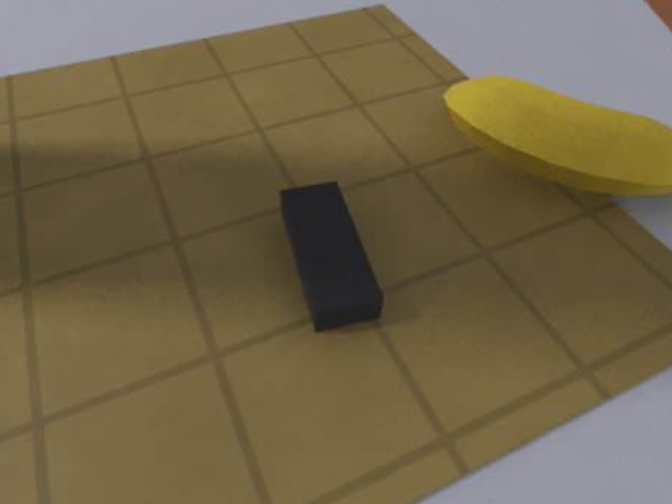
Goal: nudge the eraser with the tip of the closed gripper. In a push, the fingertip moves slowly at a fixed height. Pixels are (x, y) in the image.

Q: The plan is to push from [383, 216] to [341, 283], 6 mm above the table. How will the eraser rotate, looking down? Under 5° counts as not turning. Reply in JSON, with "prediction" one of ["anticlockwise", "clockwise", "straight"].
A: {"prediction": "clockwise"}
